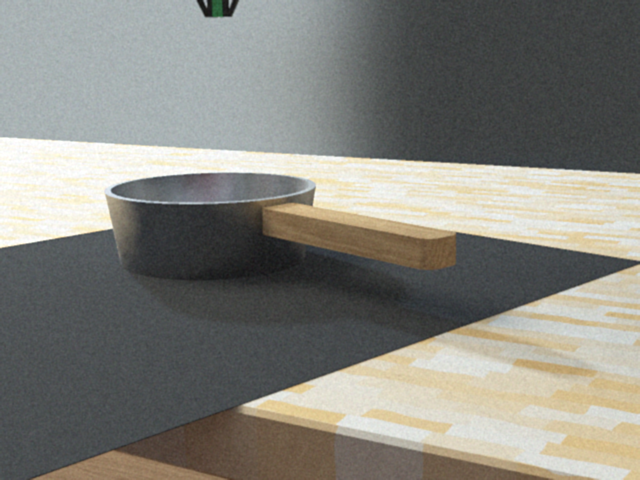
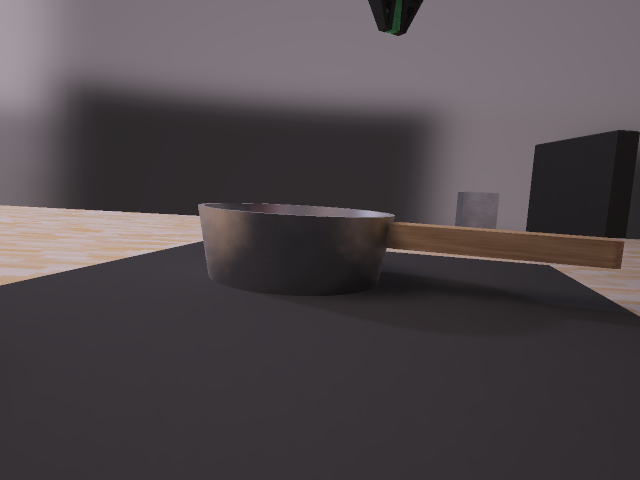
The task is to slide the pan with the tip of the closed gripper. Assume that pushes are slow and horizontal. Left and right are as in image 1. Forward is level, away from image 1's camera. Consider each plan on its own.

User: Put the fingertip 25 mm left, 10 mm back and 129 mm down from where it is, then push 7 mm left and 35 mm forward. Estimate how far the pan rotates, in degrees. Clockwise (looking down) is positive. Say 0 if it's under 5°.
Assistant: 10

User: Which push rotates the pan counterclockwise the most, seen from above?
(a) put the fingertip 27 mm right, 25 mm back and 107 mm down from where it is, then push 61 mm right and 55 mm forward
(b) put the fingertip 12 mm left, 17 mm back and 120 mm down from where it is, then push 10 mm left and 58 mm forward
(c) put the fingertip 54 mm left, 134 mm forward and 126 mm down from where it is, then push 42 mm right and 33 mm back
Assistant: (a)

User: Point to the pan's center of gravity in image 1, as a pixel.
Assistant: (223, 234)
